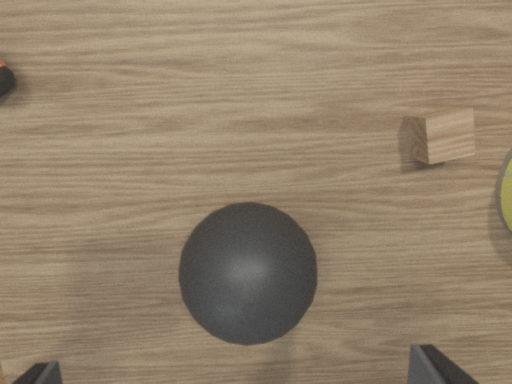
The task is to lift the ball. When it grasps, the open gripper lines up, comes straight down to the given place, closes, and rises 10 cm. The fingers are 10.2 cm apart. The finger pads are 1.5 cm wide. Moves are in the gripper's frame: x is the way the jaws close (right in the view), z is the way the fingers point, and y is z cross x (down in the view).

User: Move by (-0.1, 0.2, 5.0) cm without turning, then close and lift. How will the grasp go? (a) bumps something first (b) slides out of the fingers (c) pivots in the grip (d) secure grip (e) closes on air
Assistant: b
